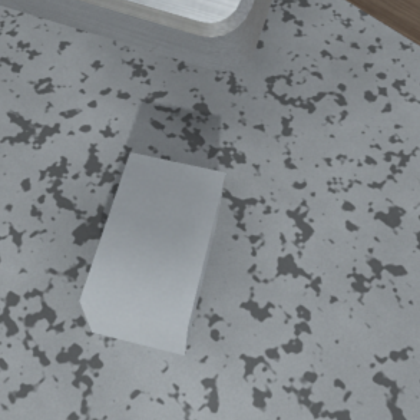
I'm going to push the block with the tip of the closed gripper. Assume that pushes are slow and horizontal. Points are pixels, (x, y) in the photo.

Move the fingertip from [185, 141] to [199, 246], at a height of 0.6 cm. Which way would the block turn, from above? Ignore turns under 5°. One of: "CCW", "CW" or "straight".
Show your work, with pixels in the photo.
In the photo, it goes mostly down.
The center of mass is at [157, 254]. Projected to the push's height, it's at [158, 266].
The push's line passes right of the center of mass.
Pushing down, right of the center of mass, turns it clockwise.
Answer: CW
